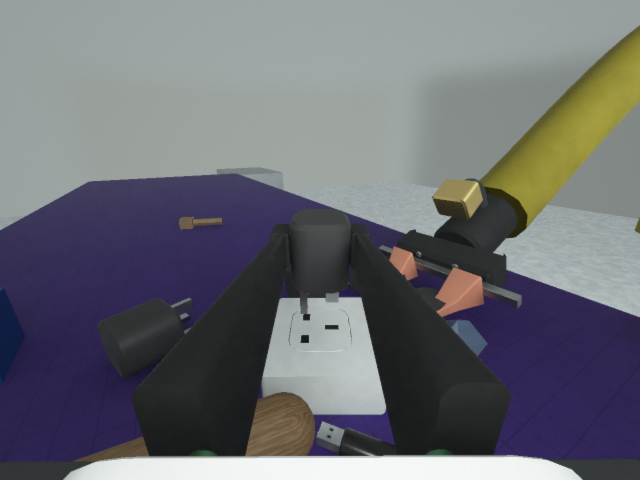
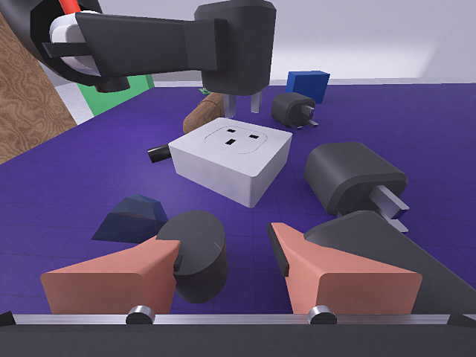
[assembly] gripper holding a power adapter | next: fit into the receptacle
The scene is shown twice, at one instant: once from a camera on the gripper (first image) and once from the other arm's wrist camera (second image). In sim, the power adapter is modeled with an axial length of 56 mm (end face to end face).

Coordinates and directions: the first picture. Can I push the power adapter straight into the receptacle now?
Yes. It's lined up and straight, so slide it straight in.
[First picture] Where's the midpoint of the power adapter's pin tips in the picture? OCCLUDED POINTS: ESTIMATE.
(320, 301)
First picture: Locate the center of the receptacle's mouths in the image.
(320, 327)
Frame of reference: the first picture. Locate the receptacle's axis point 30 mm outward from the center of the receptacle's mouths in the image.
(320, 286)
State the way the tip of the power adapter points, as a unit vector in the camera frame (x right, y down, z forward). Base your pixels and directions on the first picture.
[0.00, 0.94, 0.34]
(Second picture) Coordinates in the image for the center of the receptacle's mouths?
(235, 138)
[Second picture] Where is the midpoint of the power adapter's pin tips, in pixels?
(236, 113)
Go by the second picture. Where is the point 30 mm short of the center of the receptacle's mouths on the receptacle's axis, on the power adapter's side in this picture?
(235, 97)
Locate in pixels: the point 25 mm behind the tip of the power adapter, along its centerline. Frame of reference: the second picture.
(235, 73)
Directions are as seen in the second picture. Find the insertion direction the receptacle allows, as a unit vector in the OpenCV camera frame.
[0.02, 0.78, 0.63]
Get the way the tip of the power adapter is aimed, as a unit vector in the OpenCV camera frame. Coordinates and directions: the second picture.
[0.03, 0.78, 0.63]
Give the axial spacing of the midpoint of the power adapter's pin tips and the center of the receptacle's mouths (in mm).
19.5
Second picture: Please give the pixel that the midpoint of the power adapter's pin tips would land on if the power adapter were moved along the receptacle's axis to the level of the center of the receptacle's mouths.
(236, 138)
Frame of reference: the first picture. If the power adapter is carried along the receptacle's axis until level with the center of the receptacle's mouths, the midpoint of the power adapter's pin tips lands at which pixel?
(320, 326)
